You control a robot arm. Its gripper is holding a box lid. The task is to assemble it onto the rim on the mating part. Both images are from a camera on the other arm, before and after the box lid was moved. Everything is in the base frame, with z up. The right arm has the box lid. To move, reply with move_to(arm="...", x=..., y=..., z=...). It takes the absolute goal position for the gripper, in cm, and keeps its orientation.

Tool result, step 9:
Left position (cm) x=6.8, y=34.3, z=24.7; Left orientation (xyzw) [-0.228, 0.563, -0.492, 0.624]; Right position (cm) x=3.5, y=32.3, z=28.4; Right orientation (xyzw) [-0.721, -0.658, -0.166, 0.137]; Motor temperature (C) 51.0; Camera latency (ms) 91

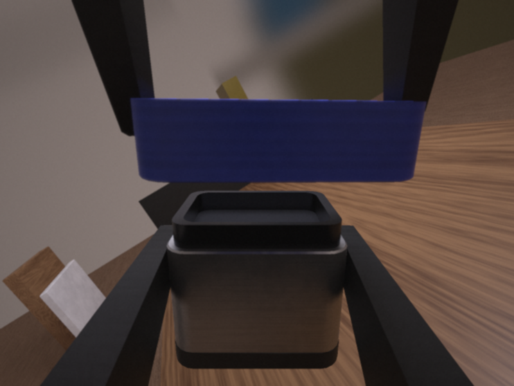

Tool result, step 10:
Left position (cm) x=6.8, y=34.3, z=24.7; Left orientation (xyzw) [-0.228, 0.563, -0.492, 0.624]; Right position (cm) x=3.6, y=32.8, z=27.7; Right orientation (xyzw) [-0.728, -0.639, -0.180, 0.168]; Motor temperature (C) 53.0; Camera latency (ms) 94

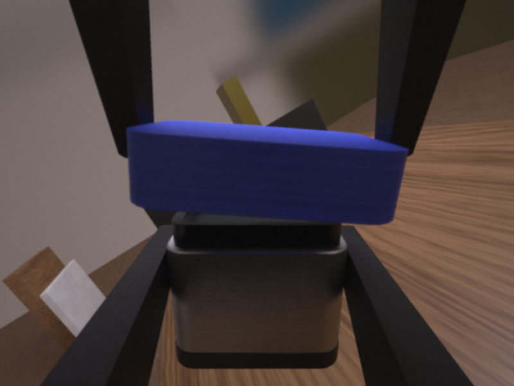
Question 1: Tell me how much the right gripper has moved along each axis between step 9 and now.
x=0.1, y=0.5, z=-0.7
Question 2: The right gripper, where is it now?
x=3.6, y=32.8, z=27.7
